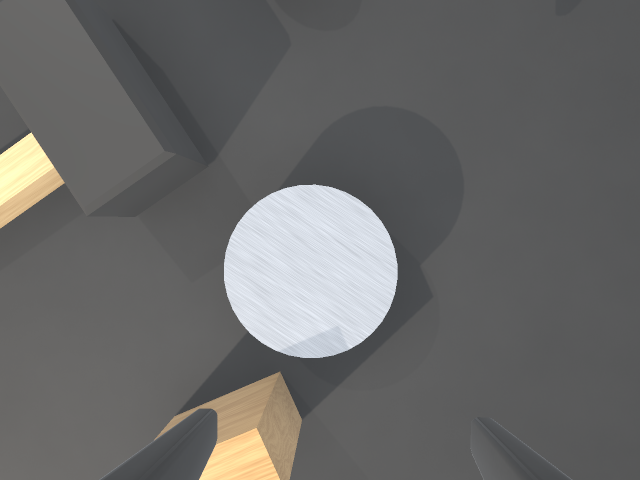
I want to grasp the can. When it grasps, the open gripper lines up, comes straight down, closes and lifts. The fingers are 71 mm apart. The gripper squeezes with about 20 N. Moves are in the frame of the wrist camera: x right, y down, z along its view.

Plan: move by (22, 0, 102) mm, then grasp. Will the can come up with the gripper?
No

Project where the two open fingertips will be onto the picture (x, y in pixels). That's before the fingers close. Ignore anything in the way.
(305, 340) and (441, 343)

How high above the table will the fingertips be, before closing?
19 mm

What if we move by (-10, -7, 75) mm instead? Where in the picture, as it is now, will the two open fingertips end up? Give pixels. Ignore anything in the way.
(234, 339) and (388, 342)

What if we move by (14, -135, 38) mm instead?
(279, 21) and (471, 17)
